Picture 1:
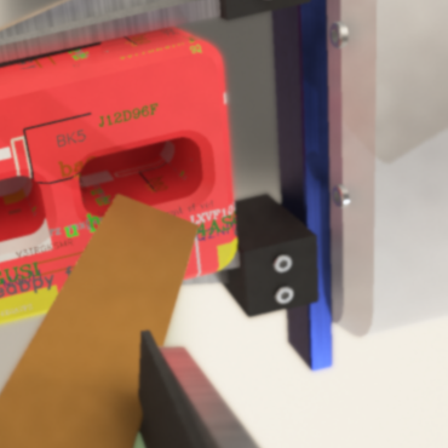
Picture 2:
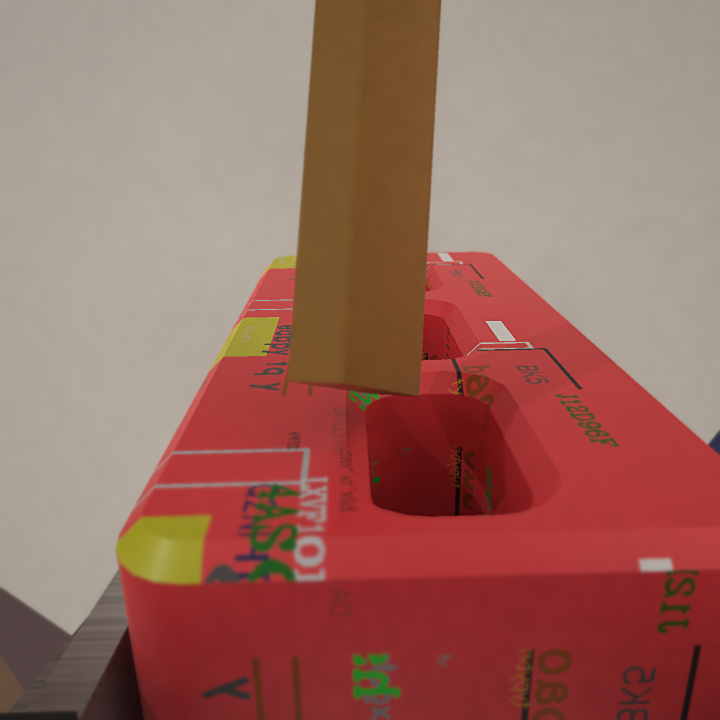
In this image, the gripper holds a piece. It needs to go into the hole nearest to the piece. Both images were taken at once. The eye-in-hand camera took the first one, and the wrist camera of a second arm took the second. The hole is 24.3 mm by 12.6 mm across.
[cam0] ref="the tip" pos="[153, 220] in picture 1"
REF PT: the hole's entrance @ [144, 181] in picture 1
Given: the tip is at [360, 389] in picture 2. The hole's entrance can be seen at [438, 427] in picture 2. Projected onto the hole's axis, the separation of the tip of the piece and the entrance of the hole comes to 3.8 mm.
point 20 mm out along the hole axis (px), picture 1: [176, 220]
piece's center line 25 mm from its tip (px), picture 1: [129, 274]
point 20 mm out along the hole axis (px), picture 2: [444, 196]
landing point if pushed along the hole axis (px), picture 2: [361, 428]
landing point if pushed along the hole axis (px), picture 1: [147, 213]
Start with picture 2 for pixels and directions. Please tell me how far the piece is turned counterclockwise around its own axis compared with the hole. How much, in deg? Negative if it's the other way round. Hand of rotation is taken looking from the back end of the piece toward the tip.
-27.1
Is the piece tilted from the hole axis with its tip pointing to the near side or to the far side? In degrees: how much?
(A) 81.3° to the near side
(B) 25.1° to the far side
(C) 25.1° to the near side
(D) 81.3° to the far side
C
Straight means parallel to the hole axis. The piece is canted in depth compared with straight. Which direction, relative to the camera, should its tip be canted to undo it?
Away from the camera
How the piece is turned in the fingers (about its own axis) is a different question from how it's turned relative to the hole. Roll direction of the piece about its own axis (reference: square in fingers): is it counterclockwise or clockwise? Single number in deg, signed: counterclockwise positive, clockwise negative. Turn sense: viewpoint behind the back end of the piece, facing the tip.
-16.6
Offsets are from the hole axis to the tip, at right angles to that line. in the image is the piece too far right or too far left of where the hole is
too far left
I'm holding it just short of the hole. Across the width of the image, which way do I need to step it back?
To the right.
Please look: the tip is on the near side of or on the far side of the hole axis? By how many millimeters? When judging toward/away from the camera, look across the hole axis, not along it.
near side, 0.4 mm
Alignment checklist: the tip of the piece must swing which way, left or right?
right
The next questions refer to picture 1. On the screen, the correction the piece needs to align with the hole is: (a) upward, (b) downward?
(a) upward
